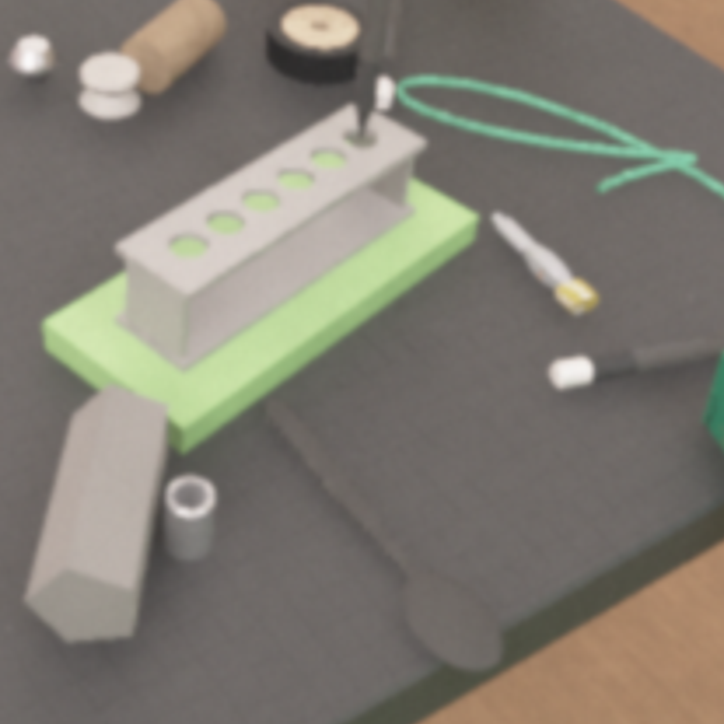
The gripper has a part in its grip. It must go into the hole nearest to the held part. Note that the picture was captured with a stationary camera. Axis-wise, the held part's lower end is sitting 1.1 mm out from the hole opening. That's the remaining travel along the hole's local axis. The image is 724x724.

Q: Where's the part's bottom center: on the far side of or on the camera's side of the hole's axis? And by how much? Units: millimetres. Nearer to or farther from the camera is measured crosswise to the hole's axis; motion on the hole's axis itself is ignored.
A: Unclear from this view: probably between 10 mm to the camera's side and 1 mm to the far side. A closer look or another angle would help.
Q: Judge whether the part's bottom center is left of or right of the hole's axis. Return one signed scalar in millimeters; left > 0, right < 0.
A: 0
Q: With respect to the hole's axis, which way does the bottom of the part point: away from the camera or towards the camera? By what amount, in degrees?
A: 0°
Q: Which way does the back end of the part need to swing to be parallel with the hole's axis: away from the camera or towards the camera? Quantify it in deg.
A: 0°
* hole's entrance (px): (360, 137)
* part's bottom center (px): (360, 138)
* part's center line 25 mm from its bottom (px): (366, 88)
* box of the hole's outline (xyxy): [342, 126, 378, 147]
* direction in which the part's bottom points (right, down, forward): [-0.07, 0.83, 0.55]
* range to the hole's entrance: 66.4 cm
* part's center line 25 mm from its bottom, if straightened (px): (366, 88)
